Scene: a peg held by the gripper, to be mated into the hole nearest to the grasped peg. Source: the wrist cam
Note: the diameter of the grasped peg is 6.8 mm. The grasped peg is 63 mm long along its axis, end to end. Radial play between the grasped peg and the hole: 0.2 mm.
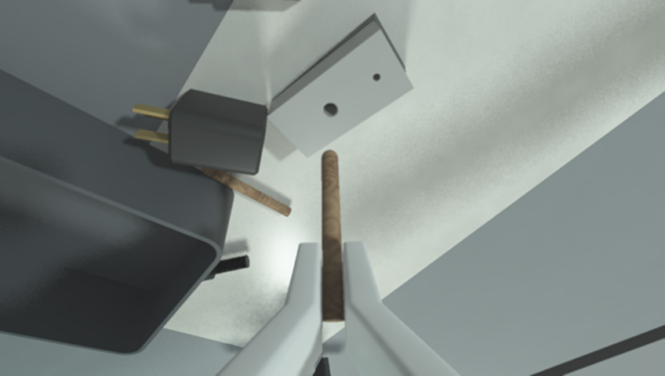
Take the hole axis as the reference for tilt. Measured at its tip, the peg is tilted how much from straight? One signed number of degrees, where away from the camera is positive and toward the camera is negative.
-20°

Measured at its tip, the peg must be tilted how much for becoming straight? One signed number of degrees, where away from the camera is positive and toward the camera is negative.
+20°

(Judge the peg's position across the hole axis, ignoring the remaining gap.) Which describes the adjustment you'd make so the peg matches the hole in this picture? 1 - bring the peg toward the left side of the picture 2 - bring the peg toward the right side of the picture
2

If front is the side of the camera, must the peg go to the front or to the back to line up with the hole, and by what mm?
To the front, 1.9 mm.

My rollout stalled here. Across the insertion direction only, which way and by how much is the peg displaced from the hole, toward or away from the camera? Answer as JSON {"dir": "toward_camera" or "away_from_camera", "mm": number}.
{"dir": "away_from_camera", "mm": 1.9}
